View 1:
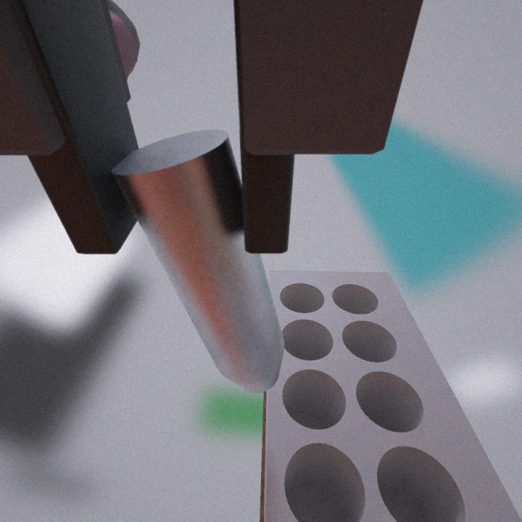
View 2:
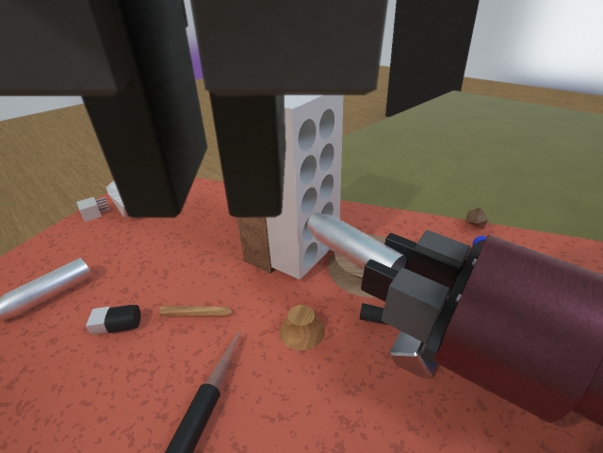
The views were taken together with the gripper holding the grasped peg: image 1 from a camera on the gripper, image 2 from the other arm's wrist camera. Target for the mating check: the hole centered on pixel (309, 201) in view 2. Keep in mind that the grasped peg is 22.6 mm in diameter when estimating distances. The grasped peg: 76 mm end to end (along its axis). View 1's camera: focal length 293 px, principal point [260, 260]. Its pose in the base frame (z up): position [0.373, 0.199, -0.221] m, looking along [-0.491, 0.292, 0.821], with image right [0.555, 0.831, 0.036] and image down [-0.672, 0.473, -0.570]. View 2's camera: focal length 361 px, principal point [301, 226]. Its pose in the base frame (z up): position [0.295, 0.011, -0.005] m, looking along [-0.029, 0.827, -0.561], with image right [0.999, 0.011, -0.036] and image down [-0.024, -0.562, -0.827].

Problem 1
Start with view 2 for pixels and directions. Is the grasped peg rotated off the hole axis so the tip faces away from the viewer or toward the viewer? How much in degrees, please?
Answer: 8° away

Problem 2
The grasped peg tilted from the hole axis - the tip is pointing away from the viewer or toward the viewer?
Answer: Away

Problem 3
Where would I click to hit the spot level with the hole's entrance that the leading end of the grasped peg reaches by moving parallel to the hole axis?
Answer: [295, 215]

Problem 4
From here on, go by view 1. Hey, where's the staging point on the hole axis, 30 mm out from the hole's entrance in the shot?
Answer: [322, 345]

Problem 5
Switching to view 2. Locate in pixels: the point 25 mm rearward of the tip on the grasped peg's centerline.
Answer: [337, 235]

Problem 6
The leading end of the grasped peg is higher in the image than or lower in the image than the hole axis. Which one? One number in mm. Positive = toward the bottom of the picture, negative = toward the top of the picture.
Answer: 14.5

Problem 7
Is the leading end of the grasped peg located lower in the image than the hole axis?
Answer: Yes

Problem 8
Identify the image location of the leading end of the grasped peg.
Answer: [313, 221]

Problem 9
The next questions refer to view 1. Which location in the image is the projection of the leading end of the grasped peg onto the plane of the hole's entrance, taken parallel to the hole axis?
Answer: [258, 401]

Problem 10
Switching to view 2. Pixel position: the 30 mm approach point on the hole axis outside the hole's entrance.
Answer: [340, 210]

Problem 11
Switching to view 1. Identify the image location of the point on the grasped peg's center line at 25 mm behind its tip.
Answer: [239, 325]

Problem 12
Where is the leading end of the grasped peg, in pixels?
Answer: [258, 372]

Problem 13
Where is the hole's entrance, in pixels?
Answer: [313, 396]

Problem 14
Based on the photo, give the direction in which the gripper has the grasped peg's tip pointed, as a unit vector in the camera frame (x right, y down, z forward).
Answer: [0.21, 0.78, 0.59]

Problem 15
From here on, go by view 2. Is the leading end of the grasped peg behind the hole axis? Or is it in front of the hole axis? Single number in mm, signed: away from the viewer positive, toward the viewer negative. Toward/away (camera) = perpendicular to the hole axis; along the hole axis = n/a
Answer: -15.3

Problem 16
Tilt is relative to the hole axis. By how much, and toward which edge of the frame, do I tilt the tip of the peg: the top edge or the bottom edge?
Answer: 10° toward the bottom edge

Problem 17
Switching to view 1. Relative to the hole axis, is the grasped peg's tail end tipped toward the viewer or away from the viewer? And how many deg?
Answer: 4° toward

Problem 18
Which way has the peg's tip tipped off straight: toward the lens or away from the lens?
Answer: Away from the lens, by 4°.
